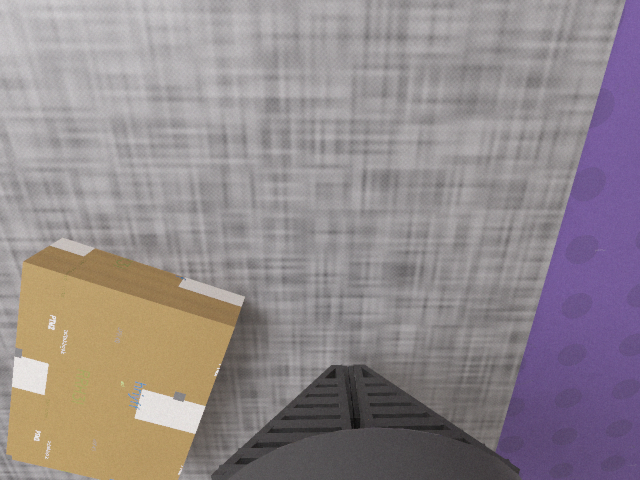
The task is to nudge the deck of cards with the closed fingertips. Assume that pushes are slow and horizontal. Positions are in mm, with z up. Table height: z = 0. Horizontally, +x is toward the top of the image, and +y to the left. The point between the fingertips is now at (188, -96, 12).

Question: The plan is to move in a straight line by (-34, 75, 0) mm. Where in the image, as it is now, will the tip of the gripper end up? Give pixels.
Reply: (156, 440)

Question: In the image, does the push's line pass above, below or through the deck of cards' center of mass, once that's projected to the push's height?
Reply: Below it

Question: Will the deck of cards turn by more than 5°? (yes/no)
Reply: yes
